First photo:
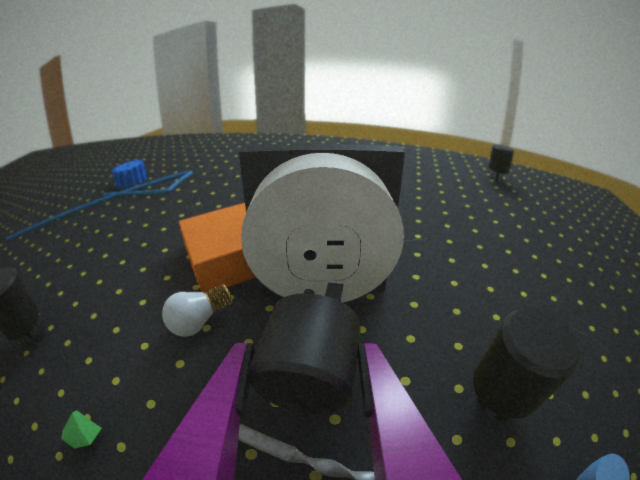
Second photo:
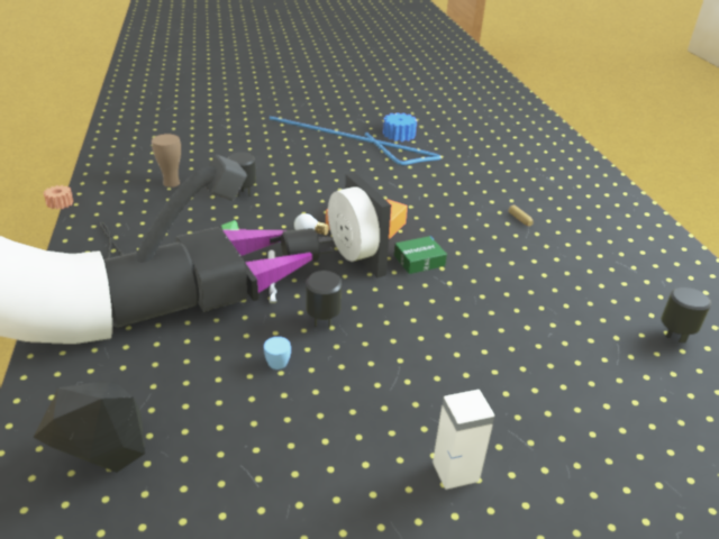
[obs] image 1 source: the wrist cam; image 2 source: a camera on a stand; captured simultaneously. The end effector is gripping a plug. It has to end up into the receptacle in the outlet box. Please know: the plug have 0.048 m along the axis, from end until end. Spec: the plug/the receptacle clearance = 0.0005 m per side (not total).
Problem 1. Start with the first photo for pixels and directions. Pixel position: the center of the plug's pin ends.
(323, 293)
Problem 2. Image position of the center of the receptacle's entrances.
(323, 255)
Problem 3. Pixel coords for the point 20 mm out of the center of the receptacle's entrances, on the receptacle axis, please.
(324, 285)
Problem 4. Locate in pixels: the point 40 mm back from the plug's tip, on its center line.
(302, 374)
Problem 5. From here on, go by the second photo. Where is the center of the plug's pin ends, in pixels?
(330, 241)
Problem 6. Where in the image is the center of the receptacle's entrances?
(344, 230)
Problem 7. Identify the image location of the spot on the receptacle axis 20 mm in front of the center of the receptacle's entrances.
(326, 235)
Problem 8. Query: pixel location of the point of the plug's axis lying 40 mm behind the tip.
(291, 247)
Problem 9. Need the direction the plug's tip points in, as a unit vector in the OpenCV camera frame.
[0.95, -0.15, 0.28]
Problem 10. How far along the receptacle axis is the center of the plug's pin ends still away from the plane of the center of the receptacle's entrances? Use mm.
14.7 mm
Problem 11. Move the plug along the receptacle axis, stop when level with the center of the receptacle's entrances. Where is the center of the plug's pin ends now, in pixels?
(343, 238)
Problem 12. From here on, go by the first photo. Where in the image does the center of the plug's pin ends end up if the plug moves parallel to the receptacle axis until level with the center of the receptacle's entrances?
(322, 272)
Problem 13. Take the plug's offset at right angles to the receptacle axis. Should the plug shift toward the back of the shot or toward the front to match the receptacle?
Toward the front
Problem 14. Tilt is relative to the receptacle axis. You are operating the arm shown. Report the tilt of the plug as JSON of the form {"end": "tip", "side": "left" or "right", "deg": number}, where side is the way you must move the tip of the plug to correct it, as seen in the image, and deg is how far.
{"end": "tip", "side": "left", "deg": 10.8}
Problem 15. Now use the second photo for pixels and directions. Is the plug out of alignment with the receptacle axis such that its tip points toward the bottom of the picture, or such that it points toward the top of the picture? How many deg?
down, 6.3 degrees
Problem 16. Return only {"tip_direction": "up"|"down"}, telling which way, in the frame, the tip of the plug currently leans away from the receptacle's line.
{"tip_direction": "down"}
